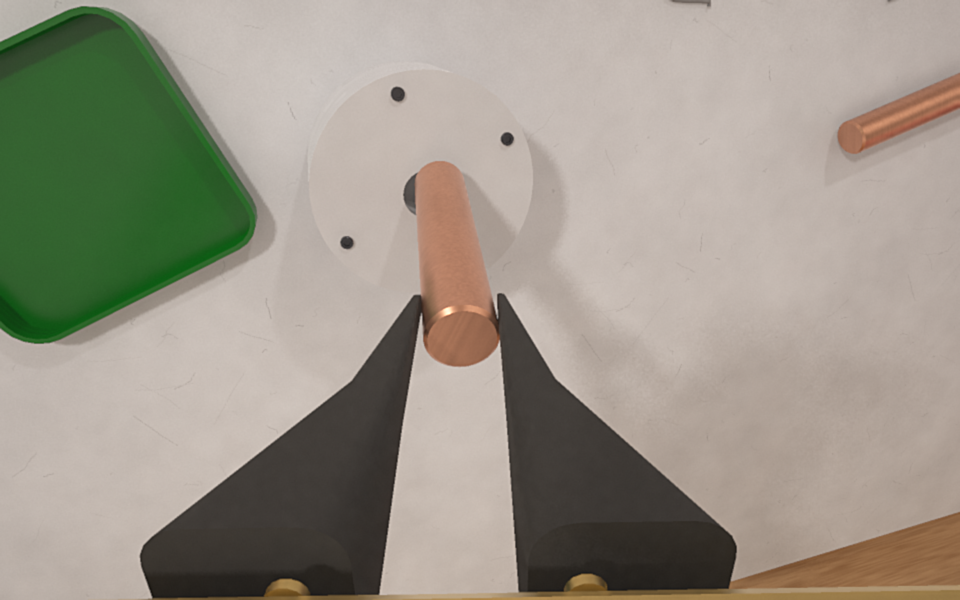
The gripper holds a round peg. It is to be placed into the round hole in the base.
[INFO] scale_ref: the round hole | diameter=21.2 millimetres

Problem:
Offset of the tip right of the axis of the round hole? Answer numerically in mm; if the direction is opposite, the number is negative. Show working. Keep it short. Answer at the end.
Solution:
Tip at (439, 183), round hole at (427, 194)
Gap along the axis ≈ 9.3 mm
Pushed straight in, it lands at (435, 178)
Its miss has a component of 8.4 px right
Scale that way ≈ 2.27 px/mm
Offset = 8.4 / 2.27 = 3.7 mm
So: 3.7

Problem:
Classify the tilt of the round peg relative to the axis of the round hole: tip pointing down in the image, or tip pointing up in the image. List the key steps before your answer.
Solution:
Tip at (439, 183)
50 mm back along its center line: (447, 239)
If it were straight, that would be at (470, 220)
The difference has a component of 18.3 px down in the image
At about 2.76 px/mm, that's 18.3 / 2.76 = 6.6 mm
Its tail end leans asin(6.6 / 50) = 8° that way, so its tip points up in the image
So: up

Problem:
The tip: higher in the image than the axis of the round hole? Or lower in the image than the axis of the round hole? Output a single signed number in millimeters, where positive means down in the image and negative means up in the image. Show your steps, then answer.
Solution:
Tip at (439, 183), round hole at (427, 194)
Gap along the axis ≈ 9.3 mm
Pushed straight in, it lands at (435, 178)
Its miss has a component of 15.3 px up in the image
Scale that way ≈ 2.27 px/mm
Offset = 15.3 / 2.27 = 6.7 mm
So: -6.7

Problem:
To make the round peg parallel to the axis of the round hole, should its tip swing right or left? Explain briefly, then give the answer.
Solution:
Tip at (439, 183)
50 mm back along its center line: (447, 239)
If it were straight, that would be at (470, 220)
The difference has a component of 22.0 px left
At about 2.82 px/mm, that's 22.0 / 2.82 = 7.8 mm
Its tail end leans asin(7.8 / 50) = 9° that way, so its tip points right
So: left

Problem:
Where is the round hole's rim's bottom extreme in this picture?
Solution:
(428, 217)

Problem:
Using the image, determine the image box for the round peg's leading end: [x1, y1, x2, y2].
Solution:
[417, 162, 461, 204]

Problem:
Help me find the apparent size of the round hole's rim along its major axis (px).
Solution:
48 px

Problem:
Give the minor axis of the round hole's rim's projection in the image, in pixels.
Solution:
46 px

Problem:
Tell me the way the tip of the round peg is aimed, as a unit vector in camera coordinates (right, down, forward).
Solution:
[-0.11, -0.55, 0.83]

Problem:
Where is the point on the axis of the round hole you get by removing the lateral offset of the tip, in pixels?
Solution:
(431, 200)

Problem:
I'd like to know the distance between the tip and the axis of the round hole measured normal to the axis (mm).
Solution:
7.7 mm
